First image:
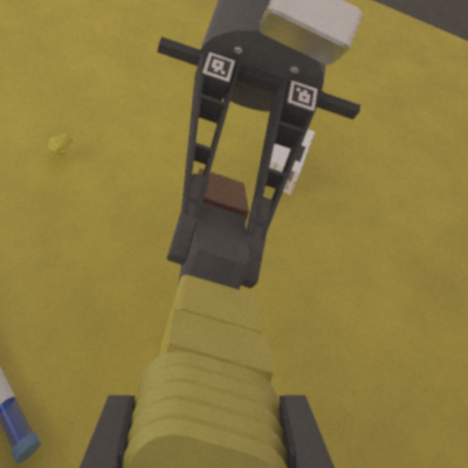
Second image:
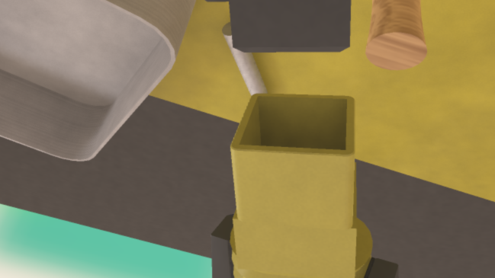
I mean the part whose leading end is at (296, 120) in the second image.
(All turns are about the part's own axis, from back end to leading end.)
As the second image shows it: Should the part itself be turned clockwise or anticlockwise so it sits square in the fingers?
Clockwise

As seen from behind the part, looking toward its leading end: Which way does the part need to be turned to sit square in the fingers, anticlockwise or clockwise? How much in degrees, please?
16° anticlockwise

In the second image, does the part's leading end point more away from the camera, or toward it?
Toward

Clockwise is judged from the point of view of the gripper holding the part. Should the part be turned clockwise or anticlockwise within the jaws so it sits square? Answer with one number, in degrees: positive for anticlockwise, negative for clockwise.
16
